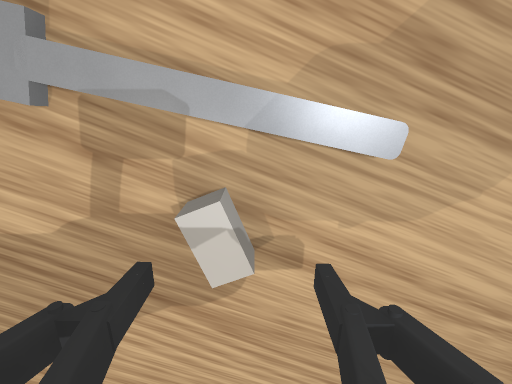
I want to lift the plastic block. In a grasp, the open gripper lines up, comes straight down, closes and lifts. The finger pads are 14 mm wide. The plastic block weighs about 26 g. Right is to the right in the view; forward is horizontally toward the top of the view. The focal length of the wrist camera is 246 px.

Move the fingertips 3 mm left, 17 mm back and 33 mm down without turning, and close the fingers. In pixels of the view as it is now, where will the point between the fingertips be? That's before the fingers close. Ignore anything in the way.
[235, 266]

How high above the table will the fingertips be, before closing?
6 mm

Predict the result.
It slips out as the fingers close.

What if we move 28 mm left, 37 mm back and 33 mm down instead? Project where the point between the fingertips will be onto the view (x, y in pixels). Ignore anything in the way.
[197, 292]
